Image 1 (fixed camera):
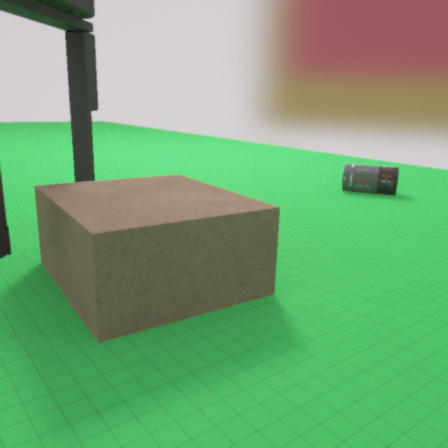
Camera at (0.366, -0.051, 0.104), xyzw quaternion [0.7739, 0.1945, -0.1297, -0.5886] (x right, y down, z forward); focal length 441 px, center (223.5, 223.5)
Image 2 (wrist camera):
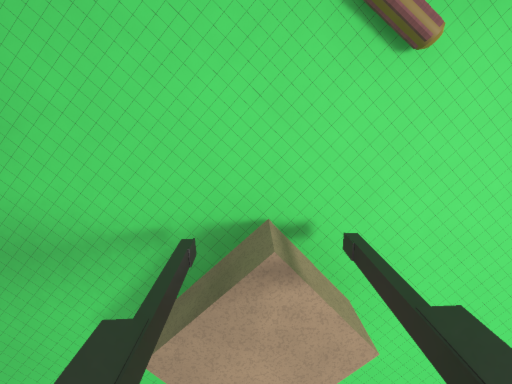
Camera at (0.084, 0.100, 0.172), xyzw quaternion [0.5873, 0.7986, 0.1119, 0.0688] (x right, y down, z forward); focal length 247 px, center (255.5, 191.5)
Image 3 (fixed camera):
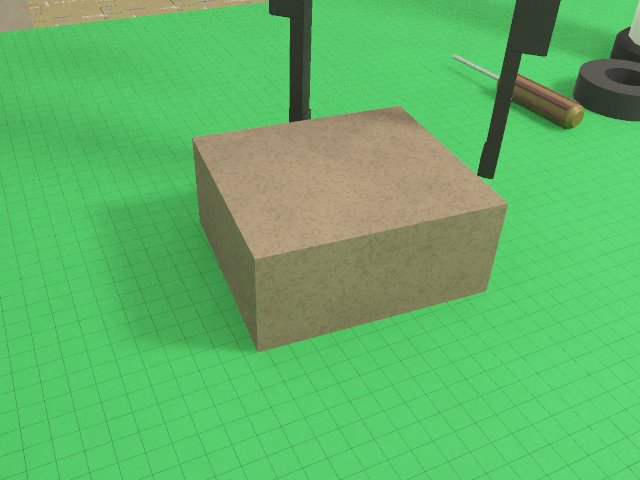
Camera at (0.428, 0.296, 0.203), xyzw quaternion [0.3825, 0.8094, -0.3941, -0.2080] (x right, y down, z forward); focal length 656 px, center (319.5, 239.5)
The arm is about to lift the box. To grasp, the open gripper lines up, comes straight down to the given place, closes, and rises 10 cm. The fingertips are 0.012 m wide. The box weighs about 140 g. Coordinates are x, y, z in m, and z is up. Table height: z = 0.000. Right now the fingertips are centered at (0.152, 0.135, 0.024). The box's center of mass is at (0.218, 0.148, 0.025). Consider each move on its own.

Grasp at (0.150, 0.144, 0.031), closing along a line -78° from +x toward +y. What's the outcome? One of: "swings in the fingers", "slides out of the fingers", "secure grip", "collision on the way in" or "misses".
slides out of the fingers

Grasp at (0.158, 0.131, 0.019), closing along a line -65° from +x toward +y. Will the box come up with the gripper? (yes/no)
no

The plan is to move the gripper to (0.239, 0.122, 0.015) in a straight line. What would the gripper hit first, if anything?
The box

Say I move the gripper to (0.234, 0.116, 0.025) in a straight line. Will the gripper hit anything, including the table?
Yes.

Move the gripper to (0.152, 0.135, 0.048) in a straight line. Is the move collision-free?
Yes.
